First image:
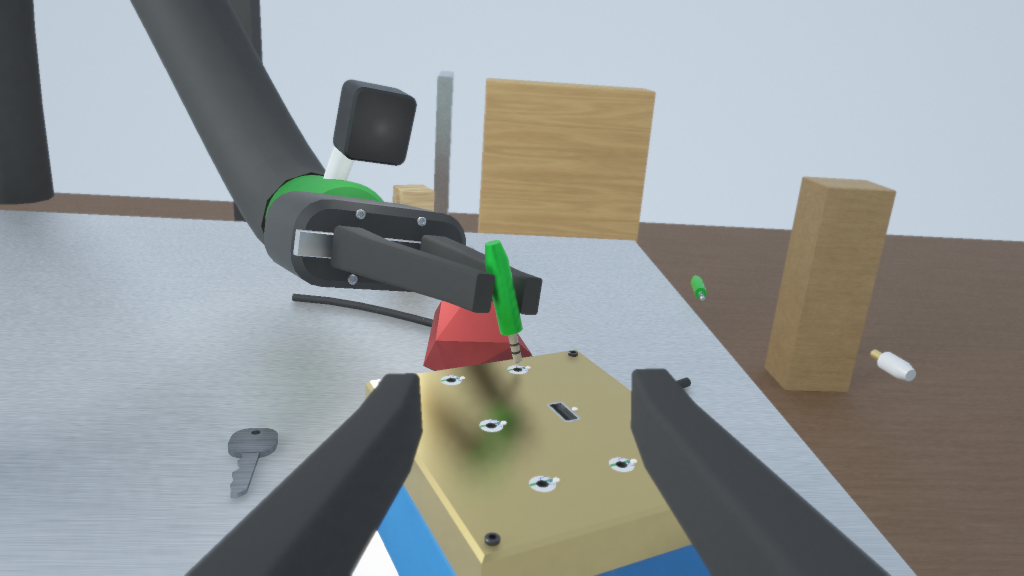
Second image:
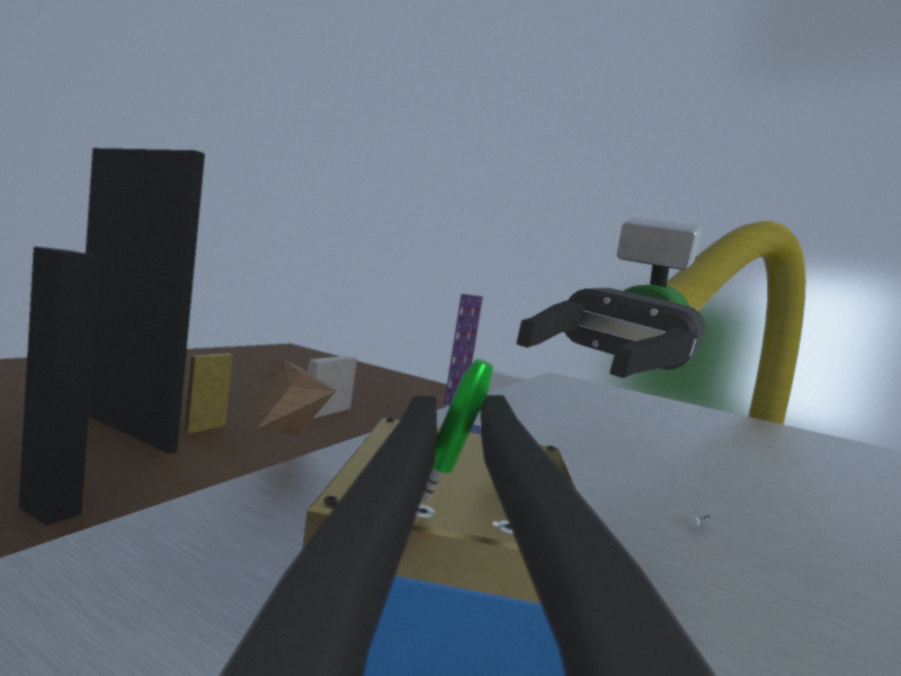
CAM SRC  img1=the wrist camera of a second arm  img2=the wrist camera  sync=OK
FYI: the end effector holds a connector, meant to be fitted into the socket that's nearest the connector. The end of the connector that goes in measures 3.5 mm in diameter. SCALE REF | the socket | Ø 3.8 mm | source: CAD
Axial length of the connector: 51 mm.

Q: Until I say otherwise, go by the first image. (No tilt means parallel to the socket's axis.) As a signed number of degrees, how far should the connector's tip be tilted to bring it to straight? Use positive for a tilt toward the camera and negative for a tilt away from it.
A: +2°
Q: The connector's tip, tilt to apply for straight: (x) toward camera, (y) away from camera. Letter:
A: x
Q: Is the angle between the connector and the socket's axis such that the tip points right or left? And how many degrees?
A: 15 deg right
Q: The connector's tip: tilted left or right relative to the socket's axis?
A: Right
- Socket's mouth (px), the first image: [517, 369]
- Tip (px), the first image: [518, 361]
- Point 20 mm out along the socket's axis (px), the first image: [521, 323]
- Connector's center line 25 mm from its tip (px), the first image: [506, 304]
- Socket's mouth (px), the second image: [422, 510]
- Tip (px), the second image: [424, 500]
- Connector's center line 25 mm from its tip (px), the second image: [452, 435]
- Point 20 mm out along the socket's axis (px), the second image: [431, 452]
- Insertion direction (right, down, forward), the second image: [-0.15, 0.98, 0.11]
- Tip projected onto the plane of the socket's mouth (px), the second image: [422, 510]
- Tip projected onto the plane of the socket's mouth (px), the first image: [517, 369]
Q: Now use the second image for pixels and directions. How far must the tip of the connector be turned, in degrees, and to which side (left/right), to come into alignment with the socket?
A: 13 degrees, right
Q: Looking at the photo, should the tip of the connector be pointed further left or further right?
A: It should be pointed further right.
